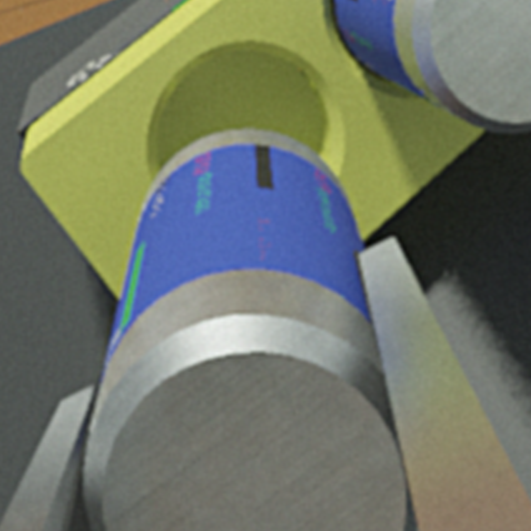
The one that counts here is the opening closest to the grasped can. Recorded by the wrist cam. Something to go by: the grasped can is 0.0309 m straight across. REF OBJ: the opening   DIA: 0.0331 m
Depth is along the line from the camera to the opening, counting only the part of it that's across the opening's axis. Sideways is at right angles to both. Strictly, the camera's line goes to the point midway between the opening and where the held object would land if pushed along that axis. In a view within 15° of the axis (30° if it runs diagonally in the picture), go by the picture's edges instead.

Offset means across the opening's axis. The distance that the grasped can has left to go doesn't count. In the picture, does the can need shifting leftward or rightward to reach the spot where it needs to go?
It needs shifting rightward.

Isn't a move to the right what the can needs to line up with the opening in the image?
Yes

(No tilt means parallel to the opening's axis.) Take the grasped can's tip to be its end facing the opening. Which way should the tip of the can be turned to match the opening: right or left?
Left

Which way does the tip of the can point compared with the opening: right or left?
Right
